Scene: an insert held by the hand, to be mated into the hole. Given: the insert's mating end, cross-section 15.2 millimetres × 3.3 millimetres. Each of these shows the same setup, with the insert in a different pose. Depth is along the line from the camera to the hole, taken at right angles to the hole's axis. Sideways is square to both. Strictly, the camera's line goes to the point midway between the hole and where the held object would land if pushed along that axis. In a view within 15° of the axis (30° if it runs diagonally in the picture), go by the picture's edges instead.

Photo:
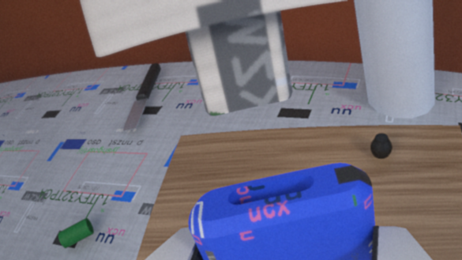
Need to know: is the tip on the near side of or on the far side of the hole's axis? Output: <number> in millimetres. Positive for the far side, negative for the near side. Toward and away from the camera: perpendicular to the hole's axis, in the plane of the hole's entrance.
0.0

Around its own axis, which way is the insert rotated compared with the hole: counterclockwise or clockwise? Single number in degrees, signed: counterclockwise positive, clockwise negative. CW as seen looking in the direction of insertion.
0

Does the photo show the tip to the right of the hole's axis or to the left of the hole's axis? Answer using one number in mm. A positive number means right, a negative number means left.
0.0
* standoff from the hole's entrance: 18.4 mm

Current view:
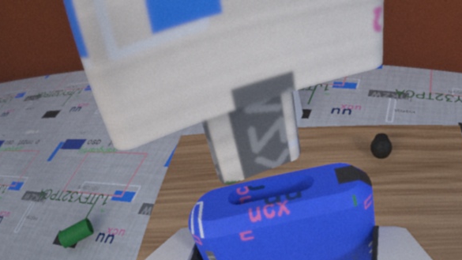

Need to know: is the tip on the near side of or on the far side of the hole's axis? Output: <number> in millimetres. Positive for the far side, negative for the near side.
-4.7

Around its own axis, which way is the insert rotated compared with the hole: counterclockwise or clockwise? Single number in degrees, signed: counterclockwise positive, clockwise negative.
17
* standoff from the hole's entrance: 8.5 mm

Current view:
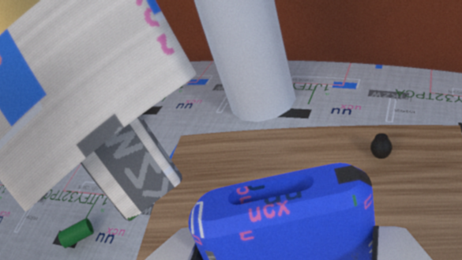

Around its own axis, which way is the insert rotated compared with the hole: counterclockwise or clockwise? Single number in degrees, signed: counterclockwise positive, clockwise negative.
18

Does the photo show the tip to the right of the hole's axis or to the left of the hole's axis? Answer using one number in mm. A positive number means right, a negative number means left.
-22.6
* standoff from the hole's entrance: 2.0 mm

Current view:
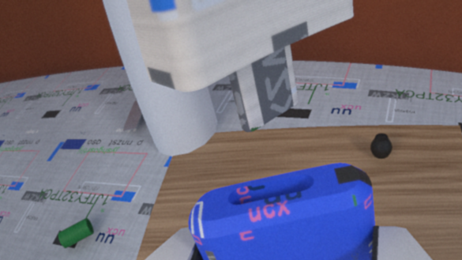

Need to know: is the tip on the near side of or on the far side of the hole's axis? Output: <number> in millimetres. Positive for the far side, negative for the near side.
13.5

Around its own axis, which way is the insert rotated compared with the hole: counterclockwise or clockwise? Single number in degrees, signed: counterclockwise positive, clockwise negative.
40

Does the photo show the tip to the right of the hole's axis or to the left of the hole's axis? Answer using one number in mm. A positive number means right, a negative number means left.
3.6
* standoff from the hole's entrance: 8.9 mm

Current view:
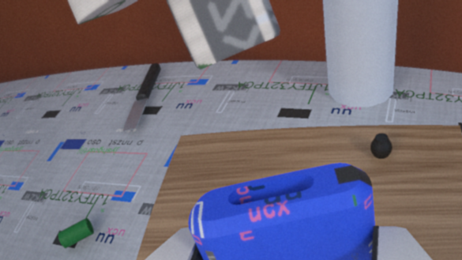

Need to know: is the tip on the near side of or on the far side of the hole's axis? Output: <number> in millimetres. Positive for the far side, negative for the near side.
0.0

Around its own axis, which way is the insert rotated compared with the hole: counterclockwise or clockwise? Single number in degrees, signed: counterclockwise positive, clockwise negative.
-10

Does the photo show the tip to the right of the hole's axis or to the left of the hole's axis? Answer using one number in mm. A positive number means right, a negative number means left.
0.0
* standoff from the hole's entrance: 28.0 mm
